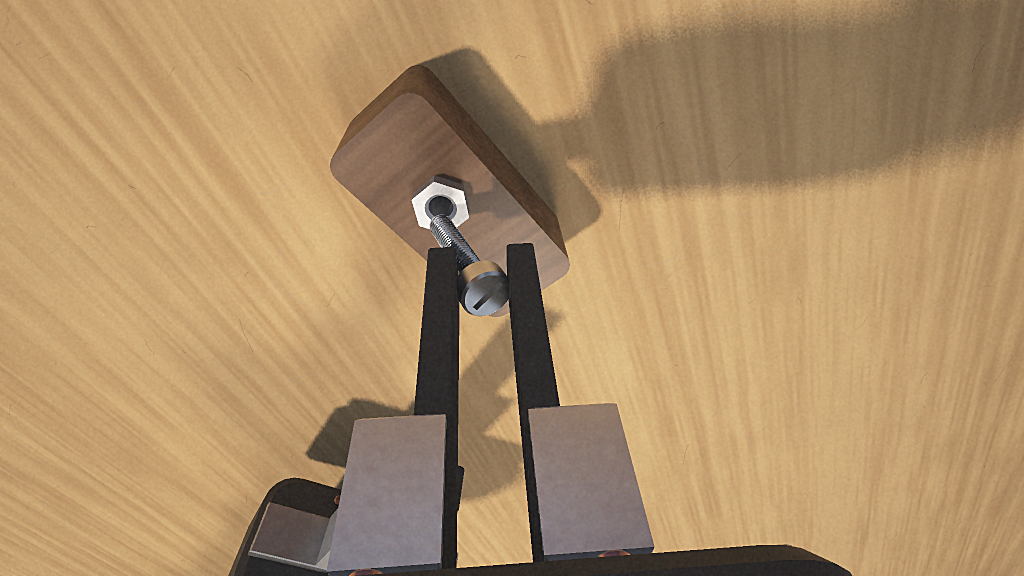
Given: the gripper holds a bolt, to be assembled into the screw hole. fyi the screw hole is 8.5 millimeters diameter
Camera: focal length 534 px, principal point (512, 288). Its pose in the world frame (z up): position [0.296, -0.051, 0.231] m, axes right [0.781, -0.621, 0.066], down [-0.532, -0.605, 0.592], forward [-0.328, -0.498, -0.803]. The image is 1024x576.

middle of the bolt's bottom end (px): (440, 224)
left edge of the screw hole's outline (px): (428, 207)
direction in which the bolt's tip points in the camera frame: [-0.40, -0.55, 0.73]

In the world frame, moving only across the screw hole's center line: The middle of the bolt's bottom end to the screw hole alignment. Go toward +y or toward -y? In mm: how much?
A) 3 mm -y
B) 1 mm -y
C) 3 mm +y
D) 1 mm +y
C
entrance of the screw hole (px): (440, 208)

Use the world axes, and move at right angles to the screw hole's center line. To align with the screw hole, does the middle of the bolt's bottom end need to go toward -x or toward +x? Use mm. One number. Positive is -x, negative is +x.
-2
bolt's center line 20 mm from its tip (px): (460, 254)

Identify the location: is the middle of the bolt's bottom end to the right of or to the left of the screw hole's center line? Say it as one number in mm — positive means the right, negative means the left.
0
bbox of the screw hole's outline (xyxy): [428, 197, 453, 219]

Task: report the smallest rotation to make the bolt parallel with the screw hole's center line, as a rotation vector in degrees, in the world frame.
[-13, -16, 0]

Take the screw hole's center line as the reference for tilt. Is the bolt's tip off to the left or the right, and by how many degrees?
The left, 20°

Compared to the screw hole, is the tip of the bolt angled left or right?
Left.
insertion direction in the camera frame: [-0.07, -0.59, 0.80]

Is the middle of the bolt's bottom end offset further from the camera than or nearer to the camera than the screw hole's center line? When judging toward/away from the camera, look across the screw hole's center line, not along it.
further

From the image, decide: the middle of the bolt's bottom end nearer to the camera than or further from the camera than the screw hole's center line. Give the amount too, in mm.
further, 4 mm
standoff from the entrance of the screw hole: 4 mm
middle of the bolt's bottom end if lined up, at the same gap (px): (440, 215)
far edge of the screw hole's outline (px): (439, 219)
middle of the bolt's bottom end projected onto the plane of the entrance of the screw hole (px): (440, 218)
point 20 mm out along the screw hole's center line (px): (438, 239)
